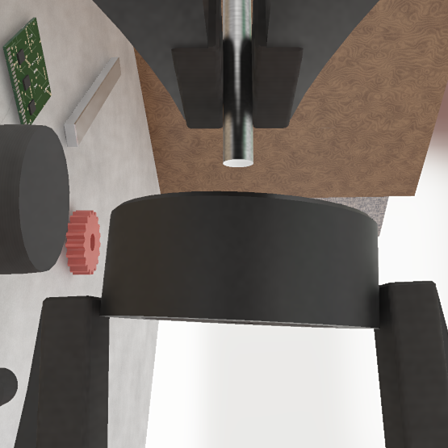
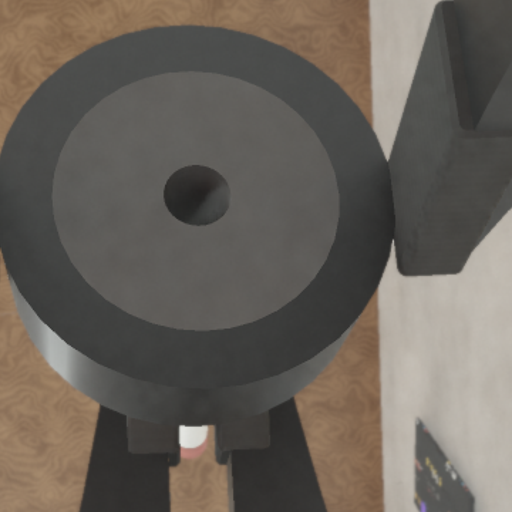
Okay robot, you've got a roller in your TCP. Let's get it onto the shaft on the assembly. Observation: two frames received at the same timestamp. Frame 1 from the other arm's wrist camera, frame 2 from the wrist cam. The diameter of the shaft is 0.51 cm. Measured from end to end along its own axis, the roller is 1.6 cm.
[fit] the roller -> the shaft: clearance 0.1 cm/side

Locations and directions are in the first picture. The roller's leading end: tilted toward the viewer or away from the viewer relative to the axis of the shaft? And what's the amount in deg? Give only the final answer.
1° away
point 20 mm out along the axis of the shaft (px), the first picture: [239, 284]
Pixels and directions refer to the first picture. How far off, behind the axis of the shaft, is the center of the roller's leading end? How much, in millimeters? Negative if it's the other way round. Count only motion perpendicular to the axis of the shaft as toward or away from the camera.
-0.9
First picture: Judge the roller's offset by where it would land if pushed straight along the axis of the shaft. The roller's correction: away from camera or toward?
Away from the camera.
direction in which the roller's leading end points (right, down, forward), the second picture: [-0.08, 0.34, 0.94]
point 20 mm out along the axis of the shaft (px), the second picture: [196, 210]
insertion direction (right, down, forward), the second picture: [-0.03, 0.34, 0.94]
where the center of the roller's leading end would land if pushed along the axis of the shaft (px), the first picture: [243, 161]
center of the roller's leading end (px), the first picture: [244, 220]
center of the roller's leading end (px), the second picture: [188, 255]
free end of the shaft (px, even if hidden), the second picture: [194, 280]
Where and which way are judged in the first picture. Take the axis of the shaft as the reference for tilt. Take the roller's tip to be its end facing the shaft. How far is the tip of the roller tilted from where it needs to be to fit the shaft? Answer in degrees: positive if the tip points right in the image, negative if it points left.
+3°
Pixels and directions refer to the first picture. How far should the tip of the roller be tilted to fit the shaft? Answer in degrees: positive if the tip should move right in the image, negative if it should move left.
-3°
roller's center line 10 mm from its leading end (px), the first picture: [241, 283]
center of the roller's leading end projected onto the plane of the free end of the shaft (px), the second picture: [187, 287]
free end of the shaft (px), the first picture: [238, 163]
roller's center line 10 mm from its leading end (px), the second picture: [193, 219]
